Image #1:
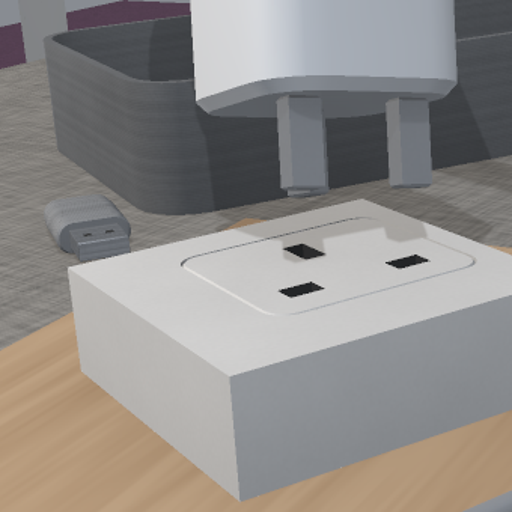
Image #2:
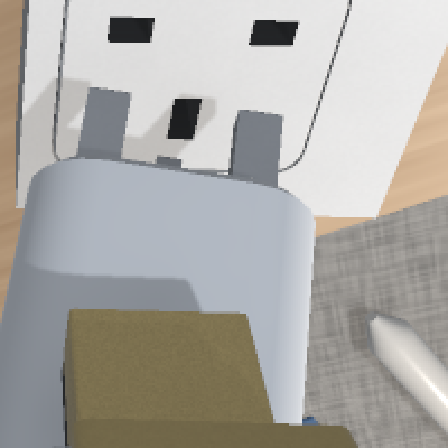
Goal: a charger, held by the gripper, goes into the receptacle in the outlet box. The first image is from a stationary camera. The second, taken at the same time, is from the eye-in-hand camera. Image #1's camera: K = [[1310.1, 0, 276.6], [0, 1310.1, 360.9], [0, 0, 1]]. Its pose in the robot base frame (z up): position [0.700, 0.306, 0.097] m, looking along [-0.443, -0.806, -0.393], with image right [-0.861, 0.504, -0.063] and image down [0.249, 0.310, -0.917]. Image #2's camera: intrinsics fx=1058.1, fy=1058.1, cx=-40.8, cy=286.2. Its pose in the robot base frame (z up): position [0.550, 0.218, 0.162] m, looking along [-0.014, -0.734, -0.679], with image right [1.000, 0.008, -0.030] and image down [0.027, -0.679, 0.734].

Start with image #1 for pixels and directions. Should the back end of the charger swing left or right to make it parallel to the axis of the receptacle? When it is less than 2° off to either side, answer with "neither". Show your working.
Tip at (329,193)
30 mm back along its center line: (321,22)
If it were straight, that would be at (321,21)
The difference has a component of 0.2 px left
At about 5.78 px/mm, that's 0.2 / 5.78 = 0.0 mm
Its back end leans asin(0.0 / 30) = 0° that way
=> neither

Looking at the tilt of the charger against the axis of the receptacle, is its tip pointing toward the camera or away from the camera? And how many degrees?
toward, 19°

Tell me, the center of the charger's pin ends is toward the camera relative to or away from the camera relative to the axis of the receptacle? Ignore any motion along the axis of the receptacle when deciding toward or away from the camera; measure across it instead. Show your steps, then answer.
Image #1: tip at (329,193), receptacle at (326,261)
Image #2: tip at (173,143), receptacle at (191,82)
Let g be the gap along the axis, d the offset away from image #1's camera, and s the offset to the right in image #1
s ≈ 1.3 mm
In image #1 it looks 12.2 mm out along the axis: 0.95 g + 0.32 d = 12.2
In image #2 it looks -4.5 mm across the axis (right is positive): -0.76 d - 0.64 s = -4.5
Solving: g = 11.2 mm, d = 4.8 mm
=> away
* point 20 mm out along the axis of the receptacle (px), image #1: (320,151)
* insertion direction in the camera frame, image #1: [0.06, 0.92, 0.39]
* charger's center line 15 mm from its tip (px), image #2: (161,225)
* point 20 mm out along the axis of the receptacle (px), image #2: (207,163)
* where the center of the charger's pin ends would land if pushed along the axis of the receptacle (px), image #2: (166,99)
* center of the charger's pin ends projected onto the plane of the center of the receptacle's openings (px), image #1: (332,252)
